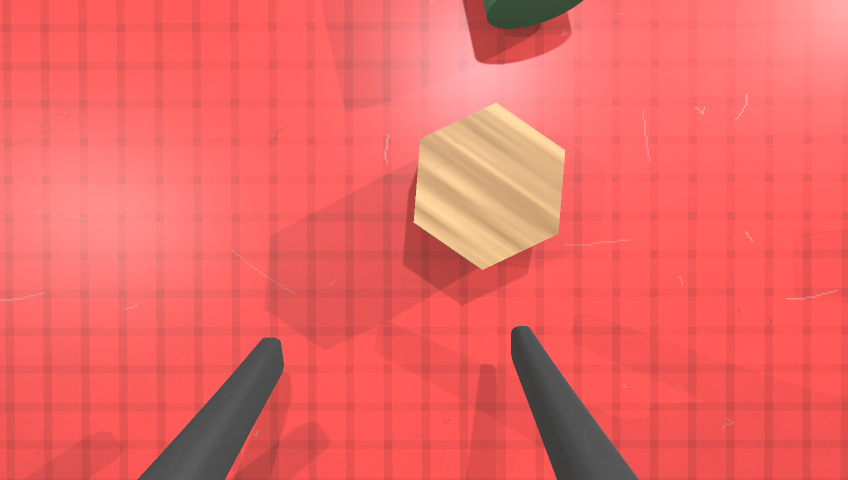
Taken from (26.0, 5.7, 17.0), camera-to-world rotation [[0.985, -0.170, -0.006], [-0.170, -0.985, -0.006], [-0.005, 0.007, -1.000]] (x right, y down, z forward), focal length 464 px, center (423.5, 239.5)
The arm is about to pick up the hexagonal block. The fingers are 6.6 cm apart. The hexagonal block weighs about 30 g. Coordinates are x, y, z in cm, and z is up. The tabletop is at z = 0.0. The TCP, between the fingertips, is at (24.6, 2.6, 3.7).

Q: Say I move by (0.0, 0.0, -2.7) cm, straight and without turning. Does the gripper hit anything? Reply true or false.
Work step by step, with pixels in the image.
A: Path of the gripper's tip: (396, 348) to (401, 329)
Height above the table: 3.7 cm to 1.0 cm
Nothing is in the way.
Answer: false

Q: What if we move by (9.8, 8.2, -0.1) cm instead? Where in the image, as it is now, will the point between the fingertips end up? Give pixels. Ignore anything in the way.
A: (681, 9)
